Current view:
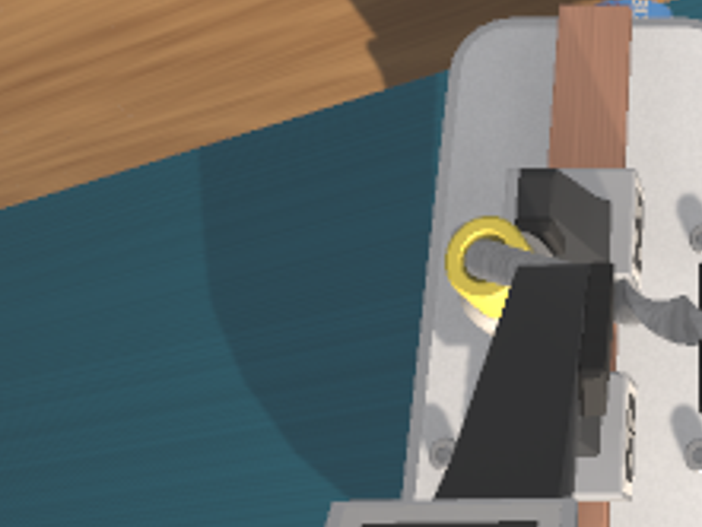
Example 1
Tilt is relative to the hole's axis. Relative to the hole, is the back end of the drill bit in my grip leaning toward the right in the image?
Yes
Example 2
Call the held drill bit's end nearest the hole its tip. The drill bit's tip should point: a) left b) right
b
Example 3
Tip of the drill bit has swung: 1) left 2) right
1
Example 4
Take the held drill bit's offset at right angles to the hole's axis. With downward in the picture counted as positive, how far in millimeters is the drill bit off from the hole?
+1.3 mm
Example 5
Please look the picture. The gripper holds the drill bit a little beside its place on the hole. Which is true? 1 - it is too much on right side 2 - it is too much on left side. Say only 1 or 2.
1
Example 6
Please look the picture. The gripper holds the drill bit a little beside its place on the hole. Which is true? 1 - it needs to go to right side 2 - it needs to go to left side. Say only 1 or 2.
2
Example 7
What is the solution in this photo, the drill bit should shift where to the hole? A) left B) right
A
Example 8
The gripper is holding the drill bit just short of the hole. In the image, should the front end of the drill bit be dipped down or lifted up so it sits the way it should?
down
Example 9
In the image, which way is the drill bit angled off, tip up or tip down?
Tip up
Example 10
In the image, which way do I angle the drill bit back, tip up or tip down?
Tip down
